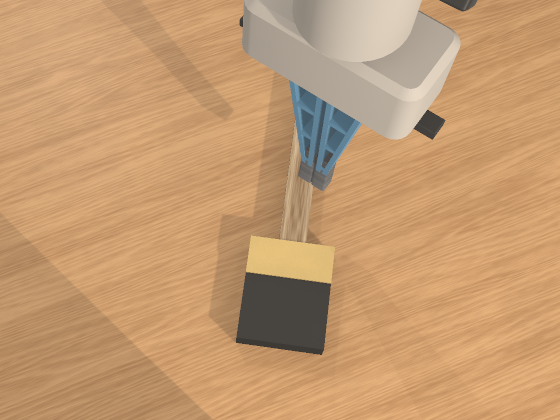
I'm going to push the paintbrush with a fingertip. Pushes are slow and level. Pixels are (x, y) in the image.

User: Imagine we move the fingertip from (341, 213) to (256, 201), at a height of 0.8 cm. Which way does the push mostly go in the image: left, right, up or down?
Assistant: left

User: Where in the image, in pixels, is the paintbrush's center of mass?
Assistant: (292, 241)

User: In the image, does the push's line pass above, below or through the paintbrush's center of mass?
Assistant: Above it

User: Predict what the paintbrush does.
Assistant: It slides, and turns counterclockwise by about 30° (seen from above).
